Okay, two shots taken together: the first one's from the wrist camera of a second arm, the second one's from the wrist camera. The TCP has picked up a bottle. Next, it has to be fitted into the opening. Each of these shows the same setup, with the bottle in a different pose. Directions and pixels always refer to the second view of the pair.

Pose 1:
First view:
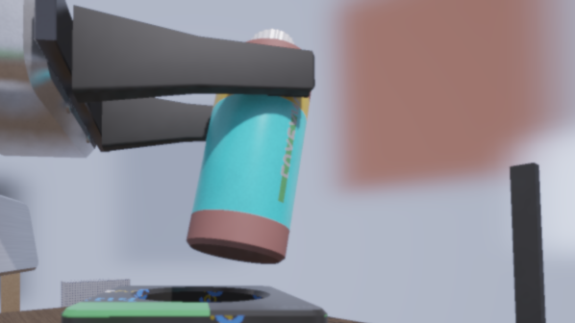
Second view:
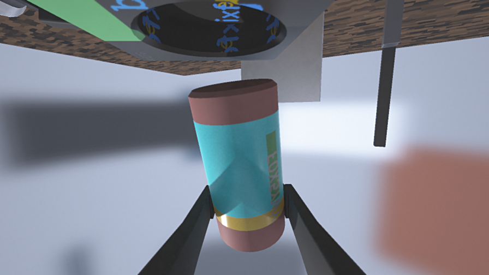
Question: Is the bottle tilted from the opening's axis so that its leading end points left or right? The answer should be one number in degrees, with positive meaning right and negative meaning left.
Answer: -7
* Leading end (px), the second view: x=232, y=84
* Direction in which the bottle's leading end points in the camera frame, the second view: [-0.12, -0.92, -0.37]

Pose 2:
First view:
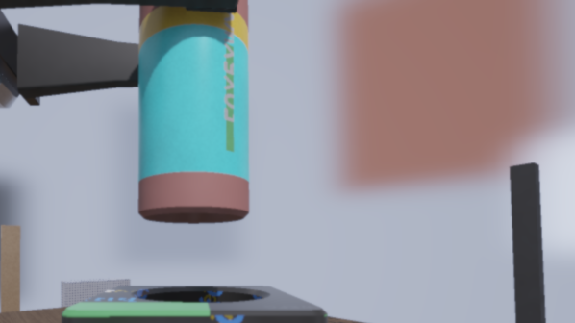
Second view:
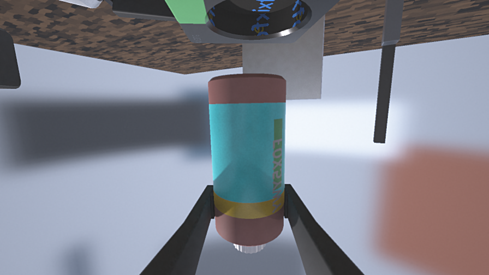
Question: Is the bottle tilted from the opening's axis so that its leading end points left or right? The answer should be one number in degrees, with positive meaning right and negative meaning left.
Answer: 0
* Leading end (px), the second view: x=246, y=78
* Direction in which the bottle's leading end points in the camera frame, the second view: [-0.02, -0.98, -0.18]

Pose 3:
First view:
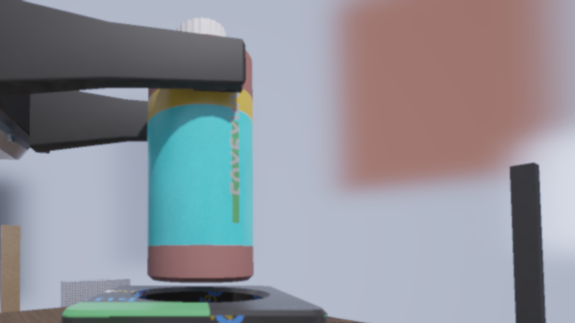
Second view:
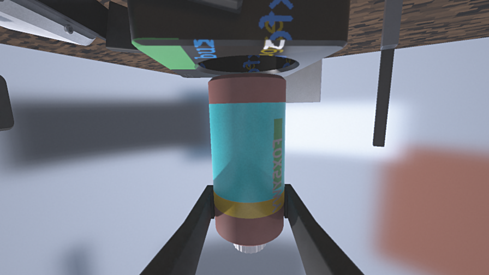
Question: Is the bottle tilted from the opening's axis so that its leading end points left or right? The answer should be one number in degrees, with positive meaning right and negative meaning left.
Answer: 0
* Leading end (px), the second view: x=246, y=78
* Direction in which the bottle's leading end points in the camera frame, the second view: [-0.02, -0.98, -0.18]

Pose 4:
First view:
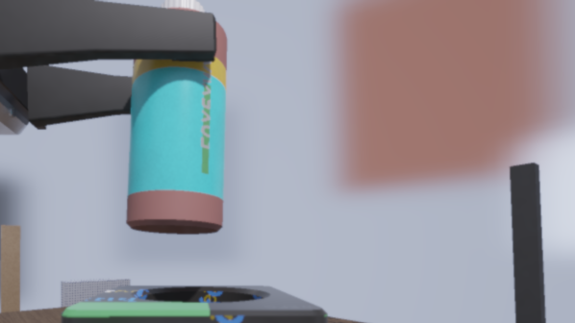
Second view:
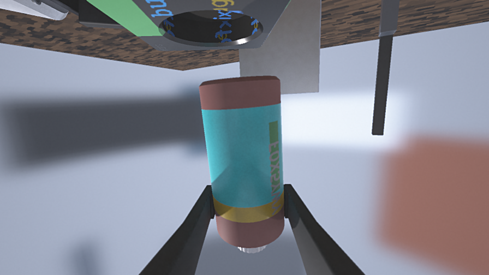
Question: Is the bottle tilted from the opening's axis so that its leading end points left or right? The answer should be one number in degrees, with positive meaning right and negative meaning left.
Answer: -2
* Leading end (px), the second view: x=239, y=79
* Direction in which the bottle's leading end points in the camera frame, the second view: [-0.08, -0.97, -0.24]

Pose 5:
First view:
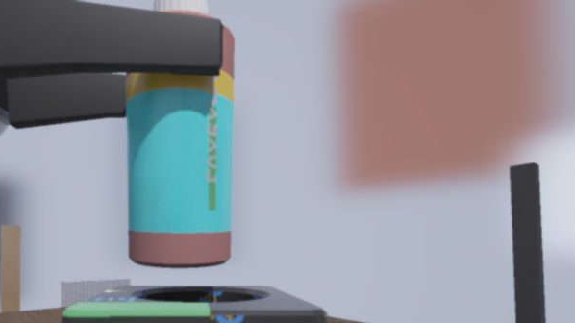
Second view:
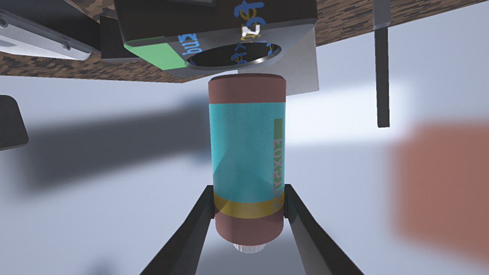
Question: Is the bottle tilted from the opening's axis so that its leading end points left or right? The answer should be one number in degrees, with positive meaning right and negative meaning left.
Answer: 7
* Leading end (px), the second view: x=246, y=78
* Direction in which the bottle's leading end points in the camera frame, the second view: [-0.02, -0.98, -0.18]
